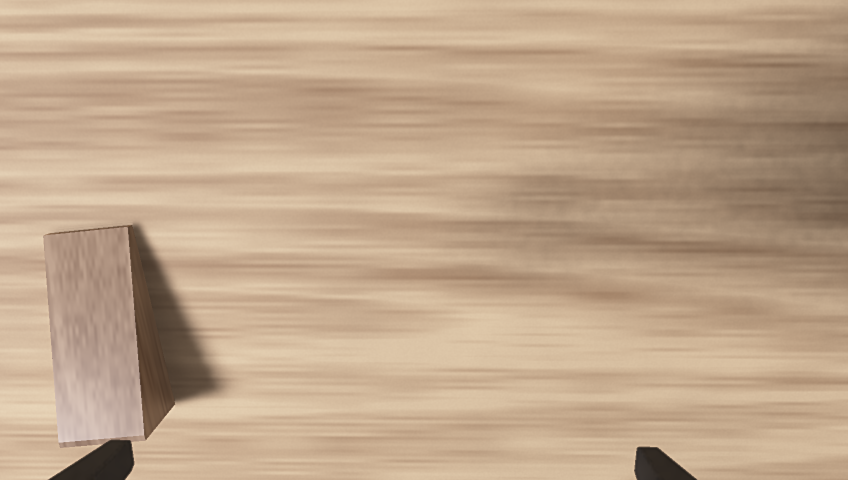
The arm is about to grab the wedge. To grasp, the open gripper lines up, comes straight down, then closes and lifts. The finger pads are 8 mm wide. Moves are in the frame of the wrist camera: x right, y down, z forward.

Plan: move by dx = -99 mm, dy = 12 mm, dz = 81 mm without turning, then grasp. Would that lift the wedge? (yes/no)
yes

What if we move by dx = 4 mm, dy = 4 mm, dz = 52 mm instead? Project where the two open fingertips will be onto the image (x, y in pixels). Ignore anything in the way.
[233, 402] and [582, 406]
